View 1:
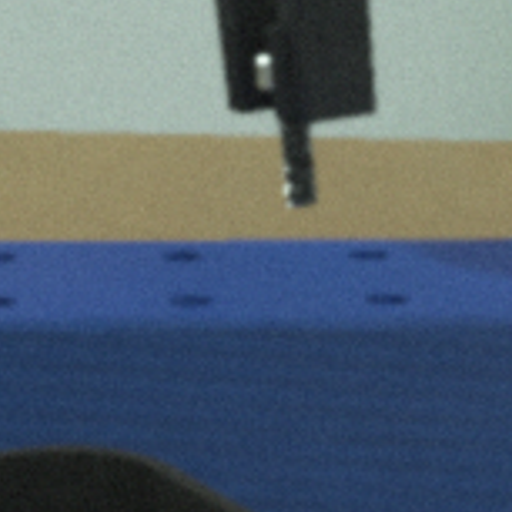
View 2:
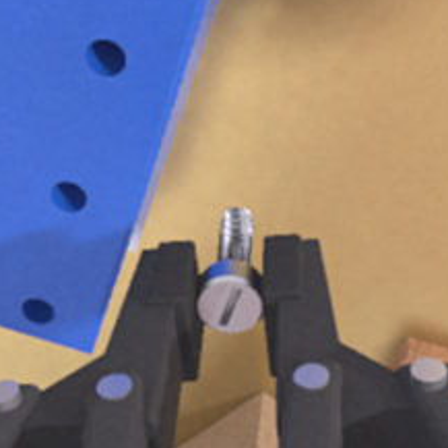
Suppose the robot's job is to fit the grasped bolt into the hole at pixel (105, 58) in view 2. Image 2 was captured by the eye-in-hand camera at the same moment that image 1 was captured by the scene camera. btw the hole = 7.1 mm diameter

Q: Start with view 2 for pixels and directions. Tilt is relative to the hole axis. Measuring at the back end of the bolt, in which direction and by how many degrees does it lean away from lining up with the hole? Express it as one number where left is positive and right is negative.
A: -2°
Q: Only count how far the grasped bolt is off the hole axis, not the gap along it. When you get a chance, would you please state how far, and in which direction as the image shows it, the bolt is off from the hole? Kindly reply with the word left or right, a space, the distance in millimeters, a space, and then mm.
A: right 31 mm
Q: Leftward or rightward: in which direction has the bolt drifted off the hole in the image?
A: Rightward
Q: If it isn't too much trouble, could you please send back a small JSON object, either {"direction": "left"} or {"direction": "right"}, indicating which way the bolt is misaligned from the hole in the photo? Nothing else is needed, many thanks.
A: {"direction": "right"}
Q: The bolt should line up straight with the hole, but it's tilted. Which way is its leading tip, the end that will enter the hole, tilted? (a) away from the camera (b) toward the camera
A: a
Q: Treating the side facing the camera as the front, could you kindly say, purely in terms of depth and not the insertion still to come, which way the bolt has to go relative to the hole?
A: Toward the front
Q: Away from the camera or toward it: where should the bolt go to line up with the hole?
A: Toward it
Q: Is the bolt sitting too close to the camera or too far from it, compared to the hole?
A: Too far
